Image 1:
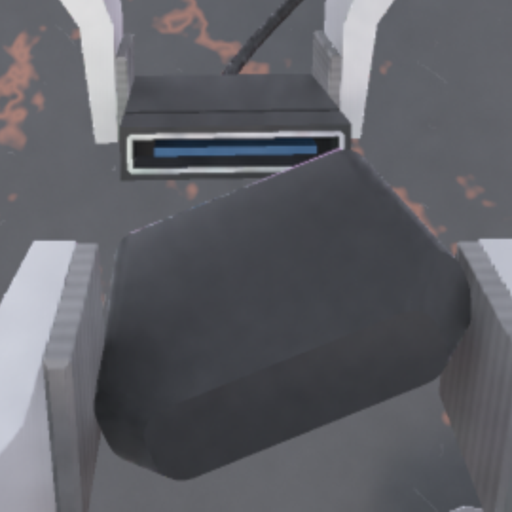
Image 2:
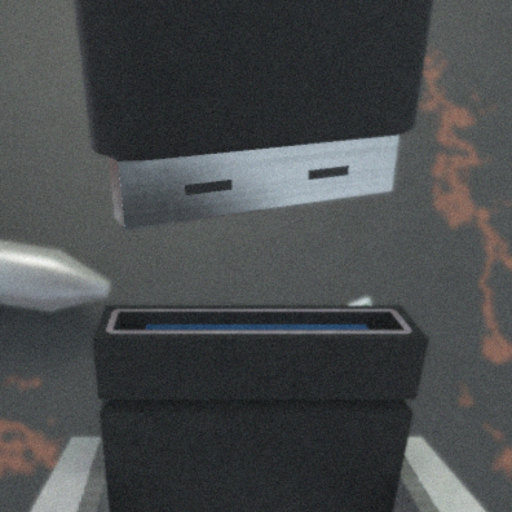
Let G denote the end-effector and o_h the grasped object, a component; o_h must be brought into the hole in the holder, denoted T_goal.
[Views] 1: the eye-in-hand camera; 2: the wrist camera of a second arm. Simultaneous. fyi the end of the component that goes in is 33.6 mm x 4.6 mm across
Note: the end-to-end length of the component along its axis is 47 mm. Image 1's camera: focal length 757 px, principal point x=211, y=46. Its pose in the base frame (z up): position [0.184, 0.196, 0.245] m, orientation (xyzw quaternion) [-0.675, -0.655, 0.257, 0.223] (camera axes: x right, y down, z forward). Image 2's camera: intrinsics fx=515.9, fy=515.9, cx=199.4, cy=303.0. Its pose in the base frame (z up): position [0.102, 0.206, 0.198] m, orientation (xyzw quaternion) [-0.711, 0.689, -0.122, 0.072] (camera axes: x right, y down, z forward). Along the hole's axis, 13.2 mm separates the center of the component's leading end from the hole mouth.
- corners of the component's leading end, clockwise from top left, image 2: x=115, y=219, x=367, y=185, x=391, y=192, x=125, y=231
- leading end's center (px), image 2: x=260, y=205
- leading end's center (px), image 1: x=240, y=203
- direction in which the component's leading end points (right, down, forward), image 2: [0.03, 0.90, 0.44]
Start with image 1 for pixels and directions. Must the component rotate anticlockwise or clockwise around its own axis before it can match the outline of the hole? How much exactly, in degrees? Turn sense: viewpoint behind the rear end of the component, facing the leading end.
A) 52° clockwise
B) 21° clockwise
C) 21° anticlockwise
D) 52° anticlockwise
B
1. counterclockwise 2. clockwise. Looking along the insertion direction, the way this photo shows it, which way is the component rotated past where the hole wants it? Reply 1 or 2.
1
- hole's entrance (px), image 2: x=256, y=320
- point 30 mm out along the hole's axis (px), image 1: x=252, y=226
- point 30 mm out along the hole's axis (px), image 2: x=270, y=43
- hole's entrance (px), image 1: x=236, y=152
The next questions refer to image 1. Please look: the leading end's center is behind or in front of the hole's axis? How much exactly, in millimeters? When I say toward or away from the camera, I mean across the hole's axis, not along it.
behind, 4 mm
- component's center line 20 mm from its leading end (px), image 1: x=257, y=261
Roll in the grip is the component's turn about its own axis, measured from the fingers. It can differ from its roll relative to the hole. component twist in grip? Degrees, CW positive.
-21°
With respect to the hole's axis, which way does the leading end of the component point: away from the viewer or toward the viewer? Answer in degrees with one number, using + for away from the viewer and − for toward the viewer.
1
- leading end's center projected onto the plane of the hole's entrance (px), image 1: x=234, y=173
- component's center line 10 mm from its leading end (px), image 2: x=262, y=114
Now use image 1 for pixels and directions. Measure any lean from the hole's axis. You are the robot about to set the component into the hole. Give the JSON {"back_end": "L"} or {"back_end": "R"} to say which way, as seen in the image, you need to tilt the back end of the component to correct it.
{"back_end": "L"}
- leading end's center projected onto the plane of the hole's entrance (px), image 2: x=255, y=308
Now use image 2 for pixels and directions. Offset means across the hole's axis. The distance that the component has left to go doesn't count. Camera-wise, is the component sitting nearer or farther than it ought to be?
farther
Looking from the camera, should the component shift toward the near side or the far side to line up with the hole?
Near side
